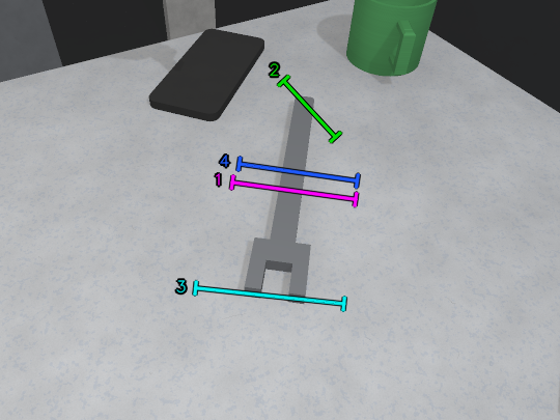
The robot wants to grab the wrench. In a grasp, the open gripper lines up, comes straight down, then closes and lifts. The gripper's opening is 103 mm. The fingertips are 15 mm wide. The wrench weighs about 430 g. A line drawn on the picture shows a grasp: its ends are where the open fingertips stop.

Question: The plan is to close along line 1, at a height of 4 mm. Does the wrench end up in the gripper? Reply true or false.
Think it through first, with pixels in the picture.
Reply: Open fingertips: (232, 182) and (355, 199)
Way in: clear.
The fingers overlap it by 7 mm from their tips.
Width at the pads: 19 mm
Once gripped, the pads press on it head-on.
Weight: about 430 g
Center of mass: (290, 189), 1 mm horizontally from the middle of where it's gripped
The pads can hold that.
Answer: true
